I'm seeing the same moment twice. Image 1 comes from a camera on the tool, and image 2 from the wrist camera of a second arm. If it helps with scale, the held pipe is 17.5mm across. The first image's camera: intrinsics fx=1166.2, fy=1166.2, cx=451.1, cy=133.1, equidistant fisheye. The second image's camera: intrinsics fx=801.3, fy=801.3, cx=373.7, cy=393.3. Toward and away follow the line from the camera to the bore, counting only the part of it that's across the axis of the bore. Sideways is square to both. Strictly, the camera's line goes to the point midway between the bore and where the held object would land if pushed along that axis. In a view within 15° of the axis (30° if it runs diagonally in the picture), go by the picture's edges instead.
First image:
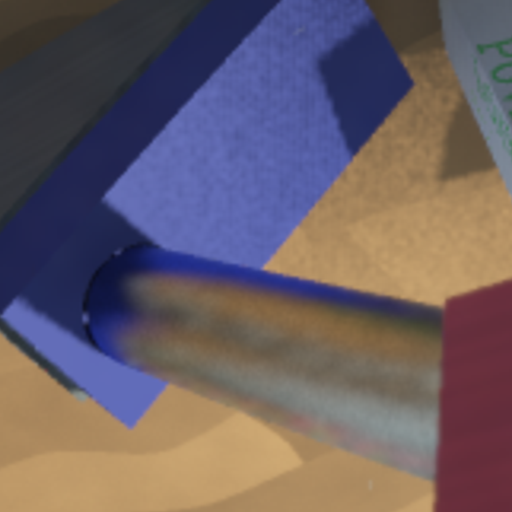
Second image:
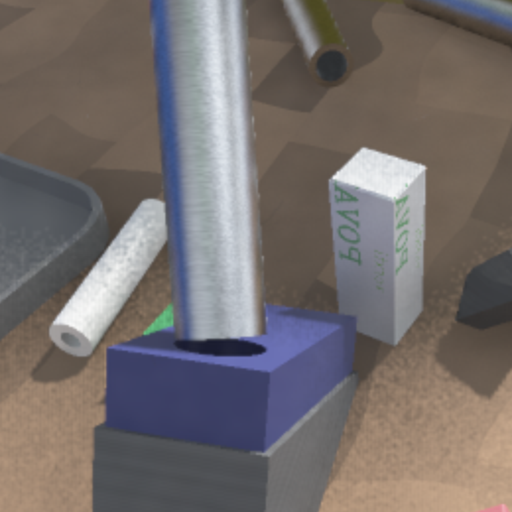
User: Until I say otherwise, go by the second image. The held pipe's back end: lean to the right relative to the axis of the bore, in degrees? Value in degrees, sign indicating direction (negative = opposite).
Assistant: -7

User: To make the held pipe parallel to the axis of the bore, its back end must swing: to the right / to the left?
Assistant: Right

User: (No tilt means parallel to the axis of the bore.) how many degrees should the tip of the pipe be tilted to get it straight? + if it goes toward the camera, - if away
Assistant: -9°
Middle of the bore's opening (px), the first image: (135, 302)
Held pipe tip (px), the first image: (142, 306)
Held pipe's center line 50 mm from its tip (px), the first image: (366, 373)
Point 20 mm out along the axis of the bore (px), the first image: (214, 352)
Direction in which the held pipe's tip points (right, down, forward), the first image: [-0.69, -0.03, 0.72]
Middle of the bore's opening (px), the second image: (220, 346)
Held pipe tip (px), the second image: (221, 336)
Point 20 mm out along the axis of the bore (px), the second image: (226, 241)
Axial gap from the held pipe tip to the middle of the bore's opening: 1.9 mm
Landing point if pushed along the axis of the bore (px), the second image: (220, 346)
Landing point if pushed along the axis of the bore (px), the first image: (135, 302)
